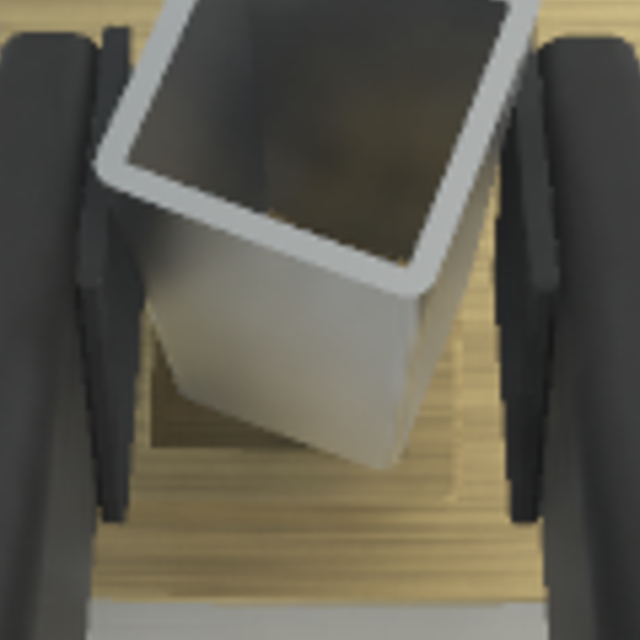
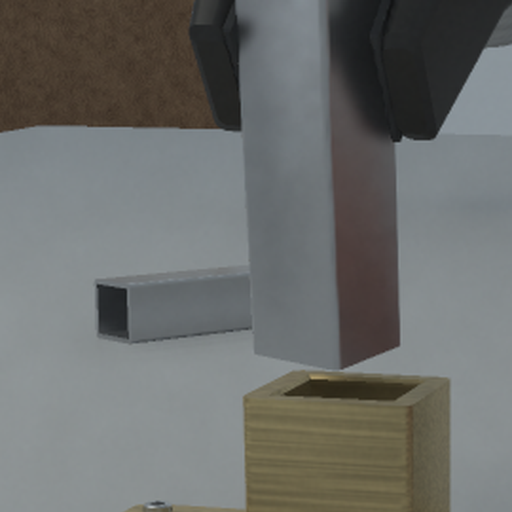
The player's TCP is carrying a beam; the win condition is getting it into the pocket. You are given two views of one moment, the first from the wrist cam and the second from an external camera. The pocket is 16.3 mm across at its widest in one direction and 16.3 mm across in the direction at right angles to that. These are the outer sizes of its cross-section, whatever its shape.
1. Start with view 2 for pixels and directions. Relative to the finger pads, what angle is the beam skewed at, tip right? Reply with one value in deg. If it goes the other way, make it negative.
0

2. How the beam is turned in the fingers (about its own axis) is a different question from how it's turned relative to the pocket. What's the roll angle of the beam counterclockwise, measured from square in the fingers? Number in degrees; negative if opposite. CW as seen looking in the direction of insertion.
-21

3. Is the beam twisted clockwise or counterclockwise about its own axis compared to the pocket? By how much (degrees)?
clockwise, 21 deg

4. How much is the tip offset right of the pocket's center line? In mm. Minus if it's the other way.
-2.9

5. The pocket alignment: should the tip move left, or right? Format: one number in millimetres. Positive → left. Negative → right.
-2.9

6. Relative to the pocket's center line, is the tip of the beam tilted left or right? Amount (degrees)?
right, 1 deg

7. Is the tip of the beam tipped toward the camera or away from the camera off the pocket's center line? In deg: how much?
away, 8 deg

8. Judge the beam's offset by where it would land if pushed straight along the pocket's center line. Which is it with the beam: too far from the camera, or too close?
Too far from the camera, 1.2 mm.

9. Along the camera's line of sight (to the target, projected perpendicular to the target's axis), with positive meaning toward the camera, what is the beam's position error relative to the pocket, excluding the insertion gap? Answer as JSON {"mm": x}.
{"mm": -1.2}
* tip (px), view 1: (324, 330)
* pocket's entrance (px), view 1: (275, 330)
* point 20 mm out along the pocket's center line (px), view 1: (273, 312)
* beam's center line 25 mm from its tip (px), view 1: (323, 247)
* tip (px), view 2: (327, 349)
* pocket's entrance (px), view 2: (349, 387)
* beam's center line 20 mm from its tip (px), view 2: (322, 205)
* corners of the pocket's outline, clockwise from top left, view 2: (274, 394), (311, 374), (421, 380), (390, 400)
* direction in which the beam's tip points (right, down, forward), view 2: [-0.01, 0.92, 0.39]
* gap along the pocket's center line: 5.2 mm
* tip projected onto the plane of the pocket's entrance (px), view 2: (328, 385)
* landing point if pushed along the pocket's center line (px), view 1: (323, 334)
